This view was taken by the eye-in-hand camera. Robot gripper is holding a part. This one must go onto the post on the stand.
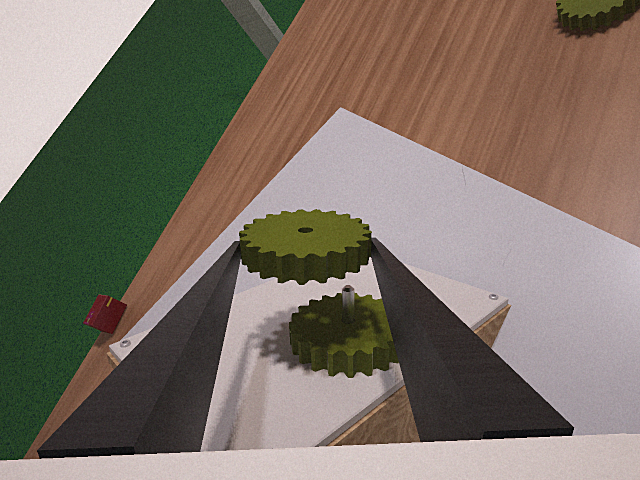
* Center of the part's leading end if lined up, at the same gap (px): x=347, y=249
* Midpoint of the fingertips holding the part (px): x=305, y=244
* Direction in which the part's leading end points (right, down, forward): [0.01, 0.92, 0.38]
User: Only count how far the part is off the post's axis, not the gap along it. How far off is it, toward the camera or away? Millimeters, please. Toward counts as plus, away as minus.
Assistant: +3.7 mm
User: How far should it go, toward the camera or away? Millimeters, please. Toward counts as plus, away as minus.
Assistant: -3.7 mm
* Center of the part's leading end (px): x=306, y=254
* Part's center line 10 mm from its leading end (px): x=305, y=230
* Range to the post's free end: 18.6 cm
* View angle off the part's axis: 66 degrees
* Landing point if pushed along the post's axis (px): x=307, y=291
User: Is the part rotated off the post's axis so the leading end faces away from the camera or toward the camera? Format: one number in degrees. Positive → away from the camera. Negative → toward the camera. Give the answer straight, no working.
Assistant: 2
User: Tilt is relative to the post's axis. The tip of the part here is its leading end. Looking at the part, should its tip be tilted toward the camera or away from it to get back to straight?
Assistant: toward
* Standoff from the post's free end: 16.9 mm
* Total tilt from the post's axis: 2 degrees
